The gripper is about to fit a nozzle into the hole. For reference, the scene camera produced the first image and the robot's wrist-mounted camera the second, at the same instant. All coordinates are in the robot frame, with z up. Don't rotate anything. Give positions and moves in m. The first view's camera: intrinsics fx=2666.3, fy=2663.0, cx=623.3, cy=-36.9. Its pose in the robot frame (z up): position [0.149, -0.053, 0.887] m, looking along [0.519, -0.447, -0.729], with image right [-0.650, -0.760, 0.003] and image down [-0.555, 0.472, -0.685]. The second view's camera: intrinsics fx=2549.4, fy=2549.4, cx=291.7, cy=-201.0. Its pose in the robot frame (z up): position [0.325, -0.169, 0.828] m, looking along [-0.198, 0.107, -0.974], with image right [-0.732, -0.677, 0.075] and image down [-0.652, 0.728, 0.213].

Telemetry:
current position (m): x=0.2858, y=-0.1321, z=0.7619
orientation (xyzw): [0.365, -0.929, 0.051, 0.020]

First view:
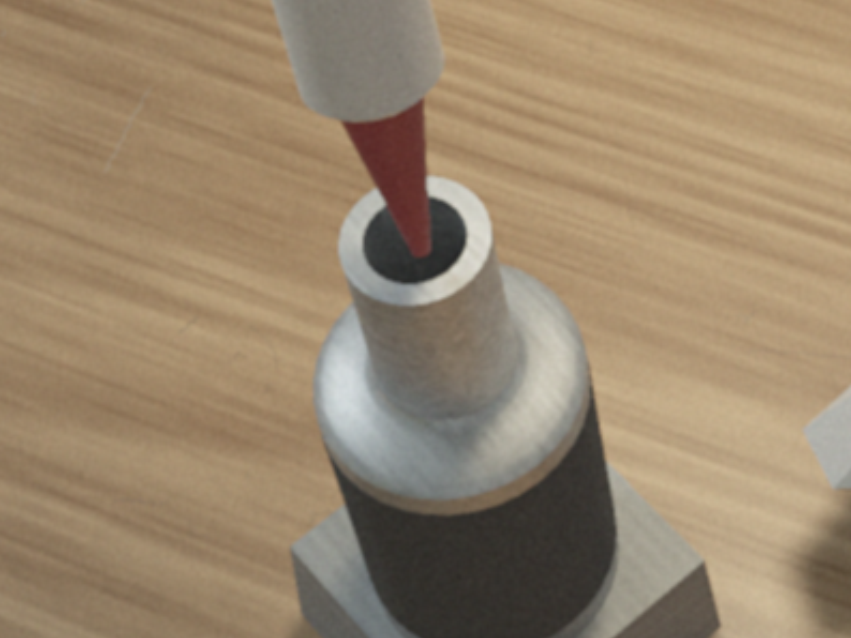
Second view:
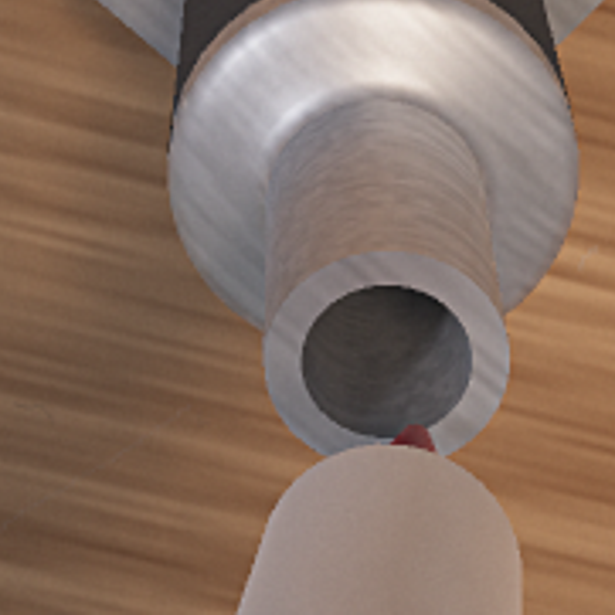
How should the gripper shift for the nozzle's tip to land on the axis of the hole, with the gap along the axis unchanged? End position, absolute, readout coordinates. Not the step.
x=0.2890, y=-0.1333, z=0.7620
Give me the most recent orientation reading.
[0.365, -0.929, 0.051, 0.020]
